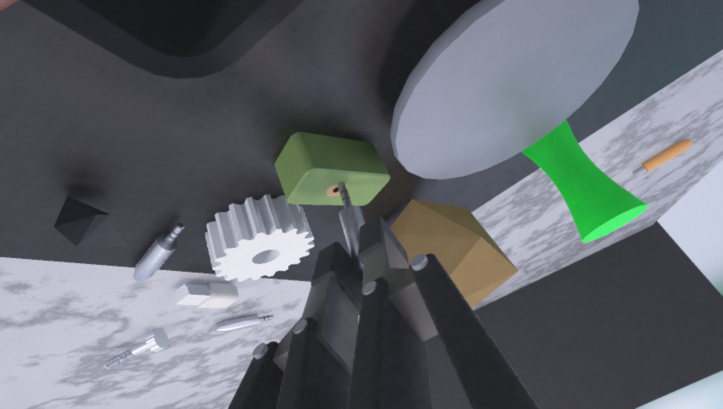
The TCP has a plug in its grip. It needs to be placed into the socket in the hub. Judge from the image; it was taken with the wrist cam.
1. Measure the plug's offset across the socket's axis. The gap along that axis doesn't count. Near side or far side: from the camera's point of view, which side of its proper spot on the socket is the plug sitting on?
Near side
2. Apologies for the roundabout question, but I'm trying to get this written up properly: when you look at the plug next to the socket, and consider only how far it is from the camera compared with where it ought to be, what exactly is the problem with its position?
It's too close to the camera
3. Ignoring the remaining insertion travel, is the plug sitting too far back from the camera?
No.
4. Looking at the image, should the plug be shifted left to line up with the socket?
Yes
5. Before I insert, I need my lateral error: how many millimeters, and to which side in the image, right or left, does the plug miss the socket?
2.8 mm, right
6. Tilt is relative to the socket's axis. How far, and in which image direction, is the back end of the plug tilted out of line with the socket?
6° to the left
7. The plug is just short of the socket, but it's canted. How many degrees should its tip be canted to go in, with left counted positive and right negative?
+6°
